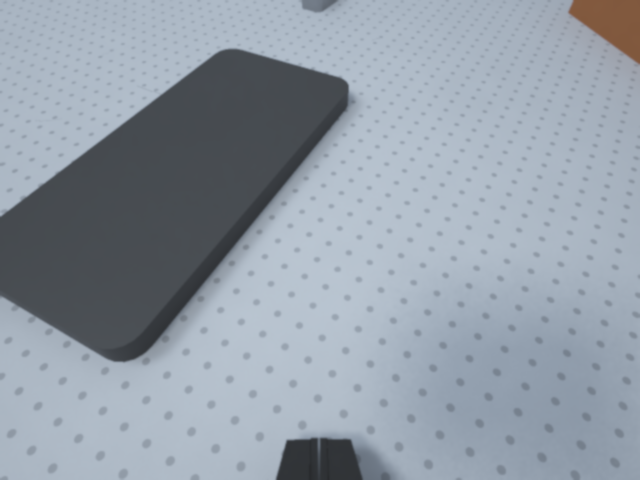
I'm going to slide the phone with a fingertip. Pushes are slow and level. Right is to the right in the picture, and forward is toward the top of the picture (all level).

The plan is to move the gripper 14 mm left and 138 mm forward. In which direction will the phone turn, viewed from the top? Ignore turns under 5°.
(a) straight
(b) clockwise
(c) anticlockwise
c

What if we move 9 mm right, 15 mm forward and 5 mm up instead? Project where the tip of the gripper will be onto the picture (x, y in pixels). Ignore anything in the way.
(351, 384)
